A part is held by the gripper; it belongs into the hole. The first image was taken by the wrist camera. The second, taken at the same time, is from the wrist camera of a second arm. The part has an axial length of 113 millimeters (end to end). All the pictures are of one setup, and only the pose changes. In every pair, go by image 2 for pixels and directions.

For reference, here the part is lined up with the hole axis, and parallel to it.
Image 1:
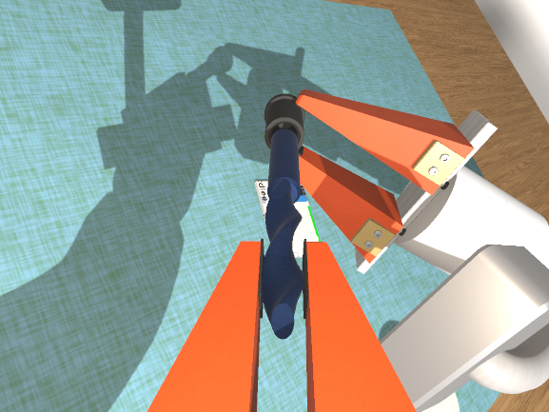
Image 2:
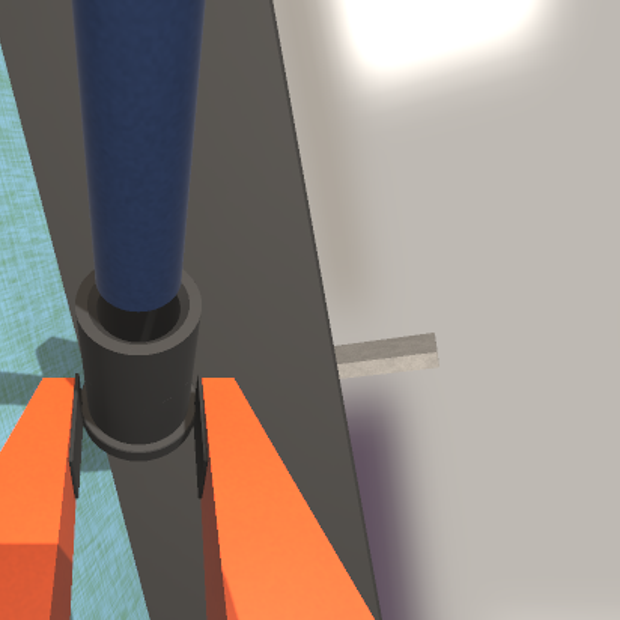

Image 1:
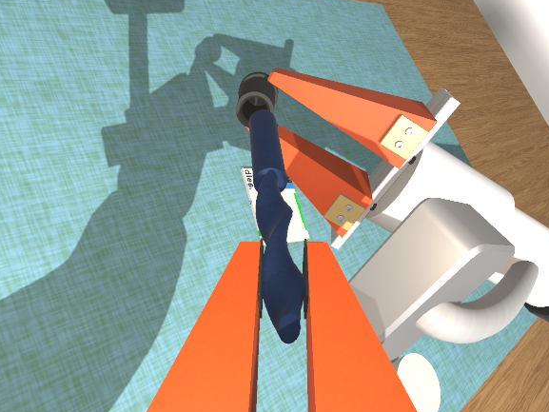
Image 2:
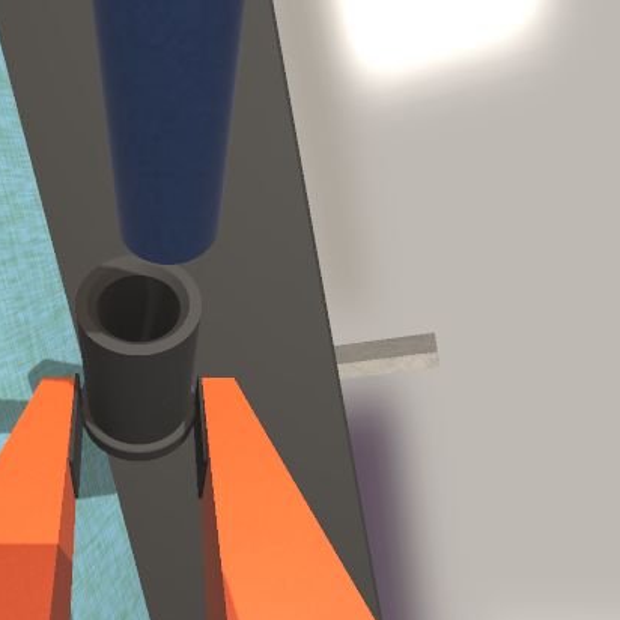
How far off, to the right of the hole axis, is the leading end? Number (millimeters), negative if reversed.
4

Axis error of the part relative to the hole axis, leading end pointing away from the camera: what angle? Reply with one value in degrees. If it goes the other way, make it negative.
8
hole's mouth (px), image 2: (138, 302)
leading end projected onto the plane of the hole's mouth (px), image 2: (163, 319)
